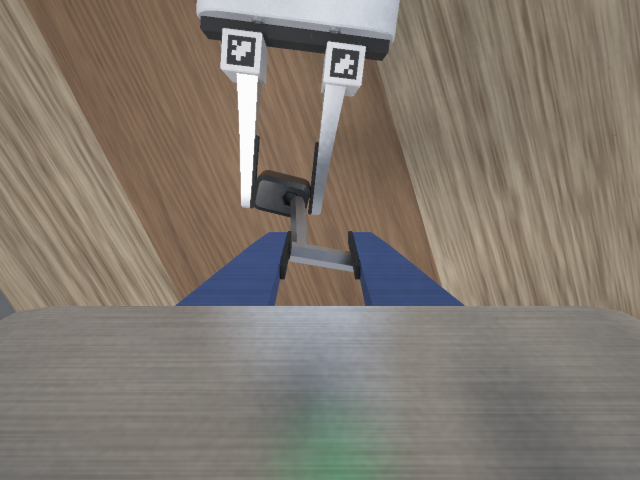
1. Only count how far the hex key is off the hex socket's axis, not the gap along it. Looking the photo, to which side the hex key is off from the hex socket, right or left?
Right

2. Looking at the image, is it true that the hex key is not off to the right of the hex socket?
No

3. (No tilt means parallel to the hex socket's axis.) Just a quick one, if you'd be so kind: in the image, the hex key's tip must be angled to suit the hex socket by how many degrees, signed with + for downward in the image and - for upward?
+3.6°

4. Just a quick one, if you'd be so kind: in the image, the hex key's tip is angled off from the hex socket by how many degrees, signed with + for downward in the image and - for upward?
-3.6°

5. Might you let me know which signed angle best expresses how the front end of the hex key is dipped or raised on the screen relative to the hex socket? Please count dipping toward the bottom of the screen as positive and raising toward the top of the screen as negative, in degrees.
-3.6°

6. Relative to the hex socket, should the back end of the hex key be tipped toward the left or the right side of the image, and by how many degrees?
Toward the left side, 3.9 degrees

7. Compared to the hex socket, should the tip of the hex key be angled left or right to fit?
Right.

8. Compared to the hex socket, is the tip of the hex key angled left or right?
Left.
